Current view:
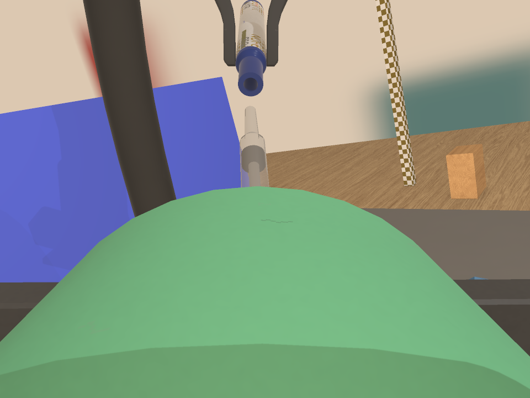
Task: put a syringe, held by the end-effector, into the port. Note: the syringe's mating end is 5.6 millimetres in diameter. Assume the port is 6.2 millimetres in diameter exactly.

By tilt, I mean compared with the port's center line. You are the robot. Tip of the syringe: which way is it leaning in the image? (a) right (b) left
b

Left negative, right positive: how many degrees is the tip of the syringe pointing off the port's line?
-3°

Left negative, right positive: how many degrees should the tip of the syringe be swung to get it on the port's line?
3°

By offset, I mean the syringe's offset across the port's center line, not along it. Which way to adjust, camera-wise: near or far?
Near.

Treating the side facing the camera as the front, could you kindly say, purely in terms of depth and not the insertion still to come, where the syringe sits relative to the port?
Behind it

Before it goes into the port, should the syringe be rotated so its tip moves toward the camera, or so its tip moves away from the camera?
It should be rotated so its tip moves away from the camera.
